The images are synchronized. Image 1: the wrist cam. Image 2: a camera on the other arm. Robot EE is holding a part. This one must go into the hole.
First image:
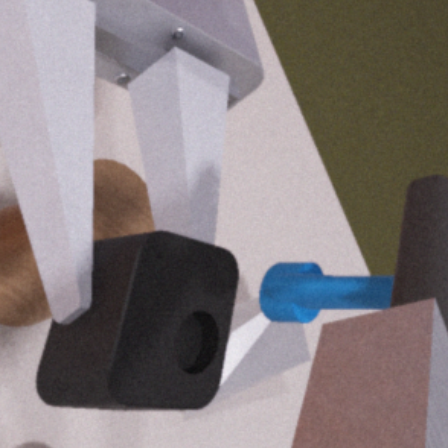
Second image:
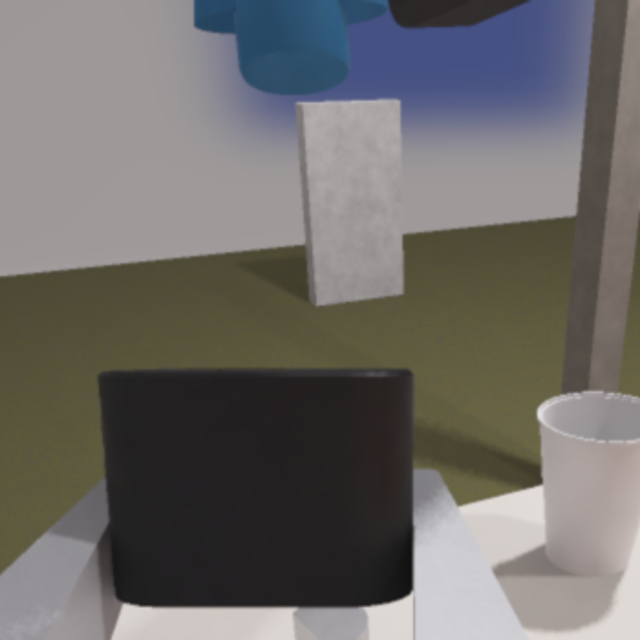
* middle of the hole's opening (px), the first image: (197, 341)
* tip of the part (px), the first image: (276, 291)
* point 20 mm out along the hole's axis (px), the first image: (261, 337)
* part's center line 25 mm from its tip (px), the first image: (376, 293)
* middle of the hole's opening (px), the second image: (231, 369)
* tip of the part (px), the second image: (295, 74)
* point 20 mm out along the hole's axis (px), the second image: (224, 199)
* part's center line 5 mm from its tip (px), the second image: (291, 24)
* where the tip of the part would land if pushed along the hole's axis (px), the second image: (303, 369)
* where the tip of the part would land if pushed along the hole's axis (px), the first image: (172, 301)

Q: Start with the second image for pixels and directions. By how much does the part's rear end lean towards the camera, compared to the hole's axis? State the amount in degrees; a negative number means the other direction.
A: -4.7

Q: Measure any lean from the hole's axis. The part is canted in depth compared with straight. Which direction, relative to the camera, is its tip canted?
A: Toward the camera

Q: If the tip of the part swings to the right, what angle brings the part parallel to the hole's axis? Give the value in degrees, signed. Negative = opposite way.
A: -3.8

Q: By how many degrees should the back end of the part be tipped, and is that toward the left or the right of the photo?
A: 3.8°, toward the right.

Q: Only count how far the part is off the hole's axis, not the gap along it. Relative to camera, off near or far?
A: Near

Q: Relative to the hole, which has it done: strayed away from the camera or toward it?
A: toward
